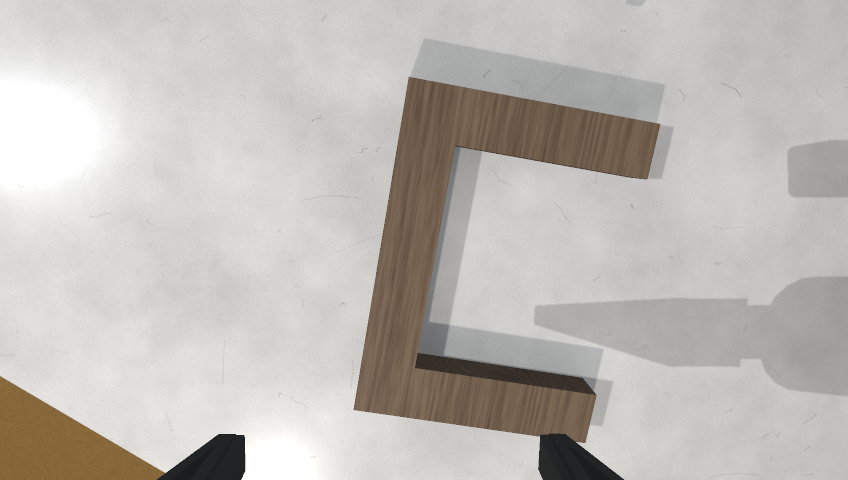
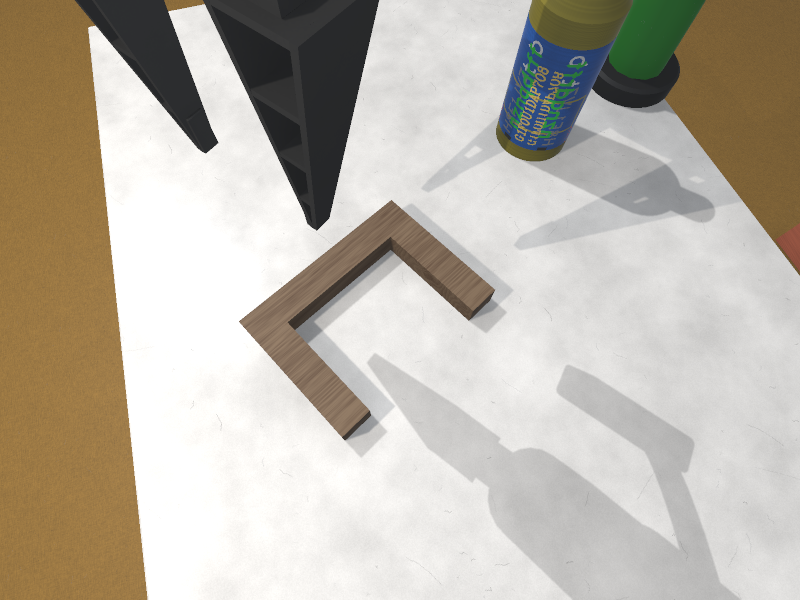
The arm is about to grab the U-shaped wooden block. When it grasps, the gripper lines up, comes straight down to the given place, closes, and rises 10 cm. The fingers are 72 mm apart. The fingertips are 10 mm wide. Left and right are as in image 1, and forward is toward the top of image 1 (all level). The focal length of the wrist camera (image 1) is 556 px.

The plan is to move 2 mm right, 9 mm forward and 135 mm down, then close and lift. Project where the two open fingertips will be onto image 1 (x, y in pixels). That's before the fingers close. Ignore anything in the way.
[324, 283] and [473, 285]

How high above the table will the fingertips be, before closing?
14 mm

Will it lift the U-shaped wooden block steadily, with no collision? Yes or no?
Yes

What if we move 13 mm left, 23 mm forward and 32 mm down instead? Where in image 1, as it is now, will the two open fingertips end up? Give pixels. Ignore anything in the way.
[226, 322] and [472, 324]

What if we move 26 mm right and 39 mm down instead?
[364, 383] and [589, 384]
